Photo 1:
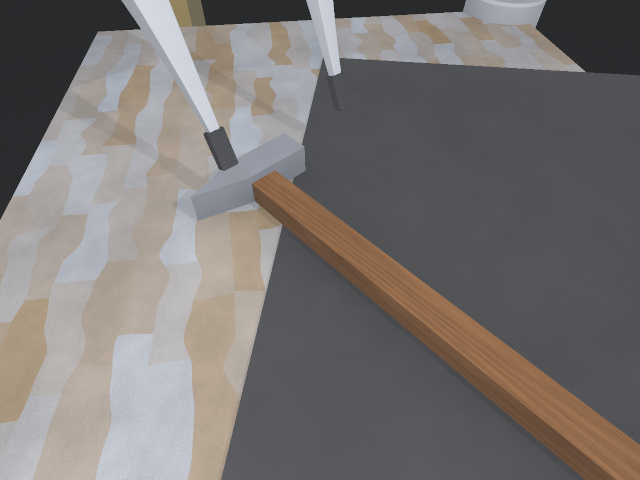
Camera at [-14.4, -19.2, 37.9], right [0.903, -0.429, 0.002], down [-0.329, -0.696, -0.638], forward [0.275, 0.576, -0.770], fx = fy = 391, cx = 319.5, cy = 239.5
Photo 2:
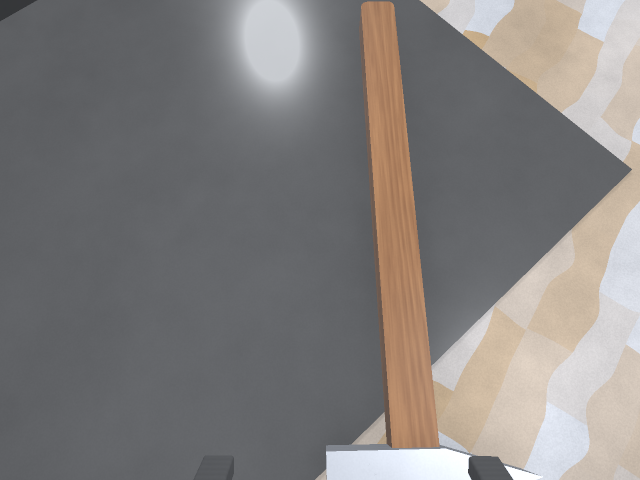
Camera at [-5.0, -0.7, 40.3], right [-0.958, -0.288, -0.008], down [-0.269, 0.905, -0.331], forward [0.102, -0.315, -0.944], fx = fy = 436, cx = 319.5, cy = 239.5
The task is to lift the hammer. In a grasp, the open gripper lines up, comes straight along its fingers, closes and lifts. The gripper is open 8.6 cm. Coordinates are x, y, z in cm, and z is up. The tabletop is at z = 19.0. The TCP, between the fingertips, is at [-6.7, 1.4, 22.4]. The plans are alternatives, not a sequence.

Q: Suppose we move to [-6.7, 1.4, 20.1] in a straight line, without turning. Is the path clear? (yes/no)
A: no

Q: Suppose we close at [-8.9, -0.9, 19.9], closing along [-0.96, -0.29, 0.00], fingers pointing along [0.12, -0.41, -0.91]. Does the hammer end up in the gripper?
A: Yes

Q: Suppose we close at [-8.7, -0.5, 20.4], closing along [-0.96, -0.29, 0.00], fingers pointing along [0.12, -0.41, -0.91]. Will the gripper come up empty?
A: No

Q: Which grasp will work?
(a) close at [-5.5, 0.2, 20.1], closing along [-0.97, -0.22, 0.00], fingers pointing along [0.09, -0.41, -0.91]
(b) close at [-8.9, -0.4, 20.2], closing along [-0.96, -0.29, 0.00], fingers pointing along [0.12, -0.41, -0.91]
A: (b)

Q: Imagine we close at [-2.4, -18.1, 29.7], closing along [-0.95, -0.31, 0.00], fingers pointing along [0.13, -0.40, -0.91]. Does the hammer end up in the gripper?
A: No.

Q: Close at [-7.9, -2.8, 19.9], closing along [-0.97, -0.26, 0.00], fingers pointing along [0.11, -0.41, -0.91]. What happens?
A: It's held firmly, and lifts cleanly.
